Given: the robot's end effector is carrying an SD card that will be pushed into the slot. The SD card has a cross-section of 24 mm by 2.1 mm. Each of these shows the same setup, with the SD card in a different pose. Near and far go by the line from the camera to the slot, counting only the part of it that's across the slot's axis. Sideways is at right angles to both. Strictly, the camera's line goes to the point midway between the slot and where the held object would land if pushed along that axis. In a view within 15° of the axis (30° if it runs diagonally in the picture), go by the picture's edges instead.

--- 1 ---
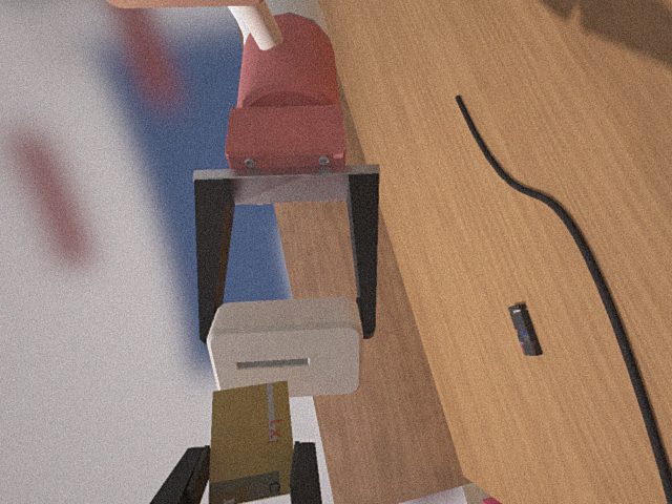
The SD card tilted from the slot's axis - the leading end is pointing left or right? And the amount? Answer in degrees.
11 degrees left

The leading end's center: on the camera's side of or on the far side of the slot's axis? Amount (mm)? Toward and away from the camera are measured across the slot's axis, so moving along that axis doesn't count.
1.8 mm to the far side

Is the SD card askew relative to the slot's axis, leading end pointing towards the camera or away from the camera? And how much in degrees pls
19 degrees towards

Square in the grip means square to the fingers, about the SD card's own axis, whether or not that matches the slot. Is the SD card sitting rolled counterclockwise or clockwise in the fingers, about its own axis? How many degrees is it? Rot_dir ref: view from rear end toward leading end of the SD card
6 degrees clockwise

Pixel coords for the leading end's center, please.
(250, 386)

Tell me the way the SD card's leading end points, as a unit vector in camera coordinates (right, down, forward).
[-0.18, -0.75, 0.64]

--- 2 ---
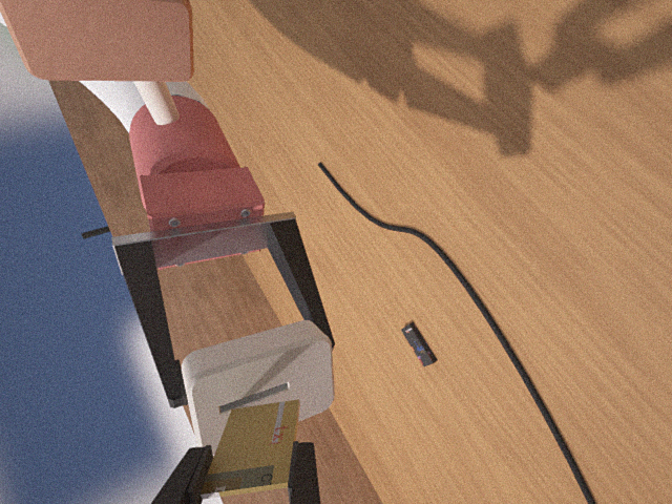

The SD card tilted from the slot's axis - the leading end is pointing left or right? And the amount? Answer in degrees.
27 degrees right

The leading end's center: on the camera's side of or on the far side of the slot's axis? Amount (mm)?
1.1 mm to the far side

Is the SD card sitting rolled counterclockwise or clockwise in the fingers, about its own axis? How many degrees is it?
7 degrees counterclockwise

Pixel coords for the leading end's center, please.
(266, 406)

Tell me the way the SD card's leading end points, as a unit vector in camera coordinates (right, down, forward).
[-0.01, -0.30, 0.95]

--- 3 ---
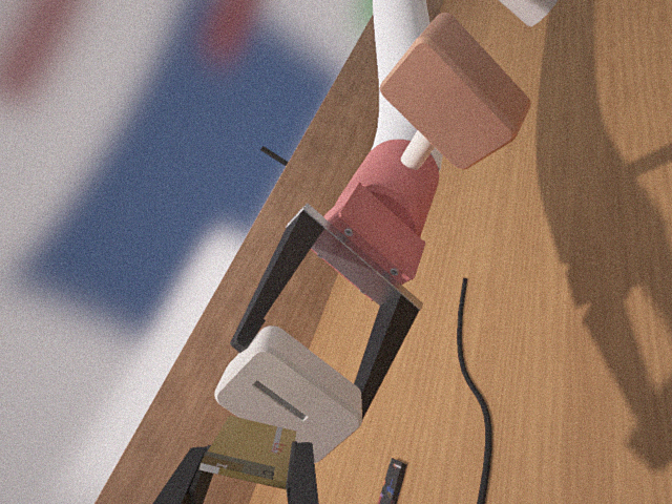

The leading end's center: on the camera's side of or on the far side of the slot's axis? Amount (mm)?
0.6 mm to the camera's side

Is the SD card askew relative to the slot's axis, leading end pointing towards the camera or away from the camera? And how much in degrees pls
22 degrees away

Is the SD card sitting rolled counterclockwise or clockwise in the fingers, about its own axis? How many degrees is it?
17 degrees clockwise

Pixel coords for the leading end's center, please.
(262, 425)

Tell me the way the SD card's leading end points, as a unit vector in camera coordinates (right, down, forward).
[-0.05, 0.05, 1.00]

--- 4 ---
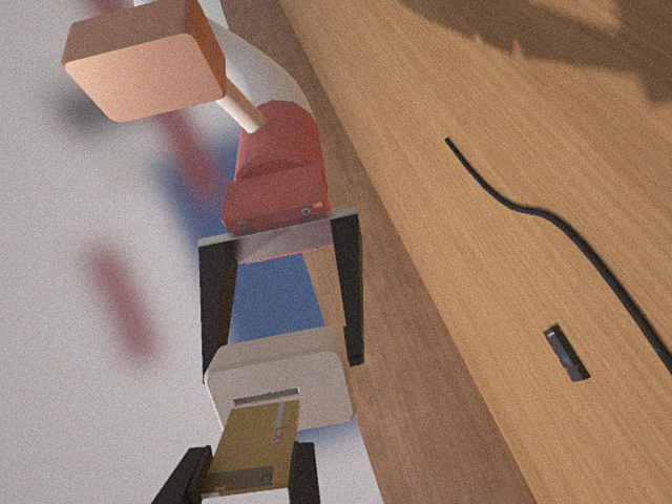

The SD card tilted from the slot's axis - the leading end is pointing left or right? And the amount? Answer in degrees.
0 degrees

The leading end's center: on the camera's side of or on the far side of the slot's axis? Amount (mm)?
4.4 mm to the camera's side

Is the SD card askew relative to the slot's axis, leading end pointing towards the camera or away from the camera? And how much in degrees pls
0 degrees

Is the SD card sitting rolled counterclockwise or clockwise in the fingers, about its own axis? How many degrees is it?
7 degrees counterclockwise

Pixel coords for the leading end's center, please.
(266, 406)

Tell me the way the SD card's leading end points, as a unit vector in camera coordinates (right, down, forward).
[-0.01, -0.30, 0.95]

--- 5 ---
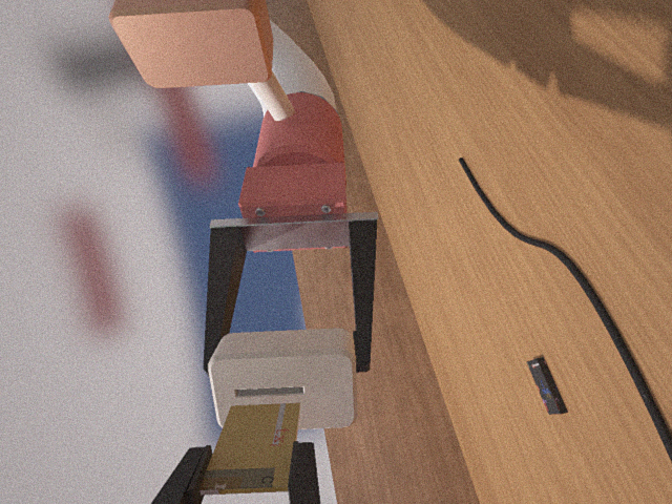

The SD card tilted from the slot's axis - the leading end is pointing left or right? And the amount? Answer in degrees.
0 degrees

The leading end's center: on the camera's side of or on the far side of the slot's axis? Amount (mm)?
0.0 mm

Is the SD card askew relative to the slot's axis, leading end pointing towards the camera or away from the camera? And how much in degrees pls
0 degrees

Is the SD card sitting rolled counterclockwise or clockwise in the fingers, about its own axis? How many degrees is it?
0 degrees

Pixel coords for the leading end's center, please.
(266, 406)

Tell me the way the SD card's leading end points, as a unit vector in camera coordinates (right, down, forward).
[-0.01, -0.30, 0.95]

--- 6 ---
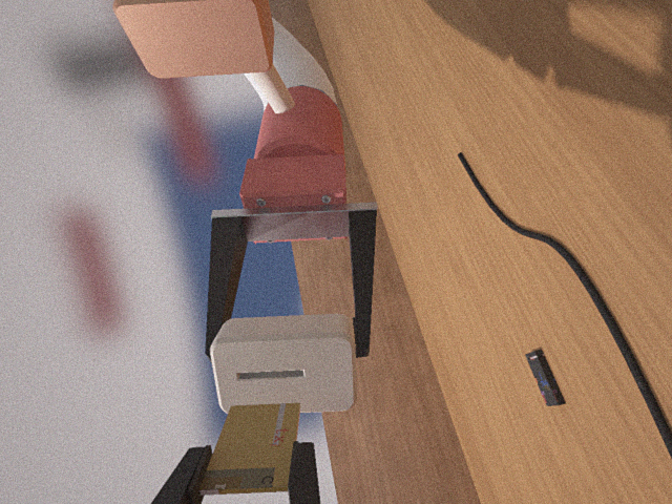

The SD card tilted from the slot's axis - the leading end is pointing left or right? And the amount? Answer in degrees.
0 degrees

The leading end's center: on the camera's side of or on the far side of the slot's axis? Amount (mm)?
4.2 mm to the far side

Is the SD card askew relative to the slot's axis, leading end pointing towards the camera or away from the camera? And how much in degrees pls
0 degrees

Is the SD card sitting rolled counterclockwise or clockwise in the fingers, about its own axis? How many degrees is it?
0 degrees

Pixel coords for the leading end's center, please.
(266, 406)

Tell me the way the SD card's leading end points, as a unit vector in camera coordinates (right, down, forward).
[-0.01, -0.30, 0.95]

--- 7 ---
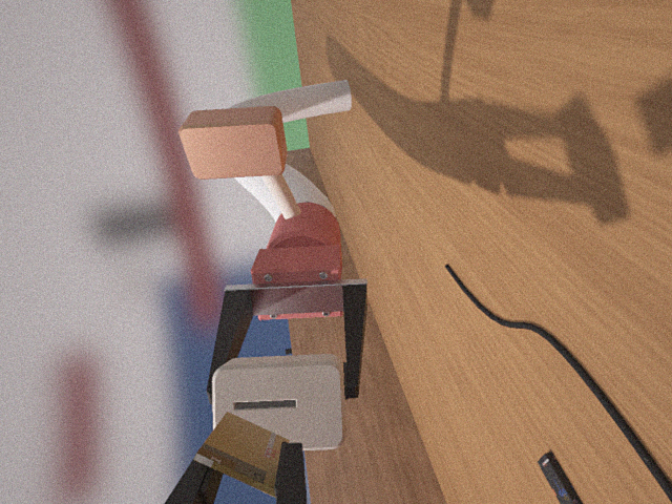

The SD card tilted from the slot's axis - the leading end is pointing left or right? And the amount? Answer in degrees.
3 degrees left

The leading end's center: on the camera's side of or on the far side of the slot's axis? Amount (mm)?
0.9 mm to the far side

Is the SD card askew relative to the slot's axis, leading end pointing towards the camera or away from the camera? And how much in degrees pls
2 degrees away

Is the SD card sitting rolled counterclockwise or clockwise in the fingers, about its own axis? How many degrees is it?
27 degrees clockwise

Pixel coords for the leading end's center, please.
(257, 428)

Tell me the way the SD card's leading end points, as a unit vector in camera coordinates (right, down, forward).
[-0.04, 0.09, 1.00]

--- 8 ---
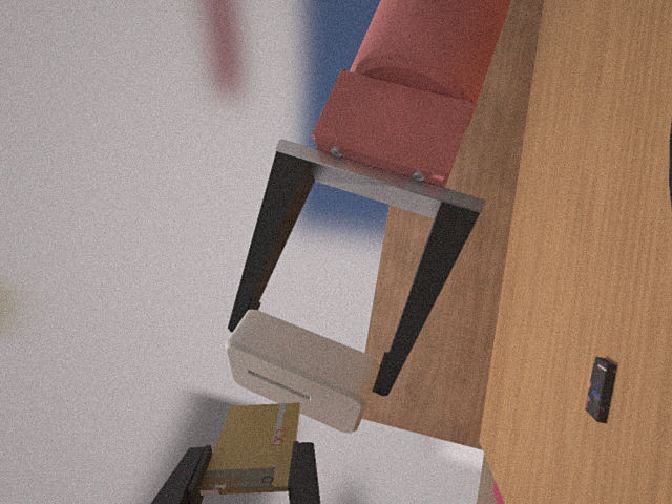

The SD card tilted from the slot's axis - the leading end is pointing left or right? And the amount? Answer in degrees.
10 degrees left

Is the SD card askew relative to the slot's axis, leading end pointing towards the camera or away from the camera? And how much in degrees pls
33 degrees away

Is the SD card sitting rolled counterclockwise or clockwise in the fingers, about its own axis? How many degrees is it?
0 degrees

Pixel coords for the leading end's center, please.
(266, 406)

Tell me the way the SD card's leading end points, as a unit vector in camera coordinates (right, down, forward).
[-0.01, -0.30, 0.95]
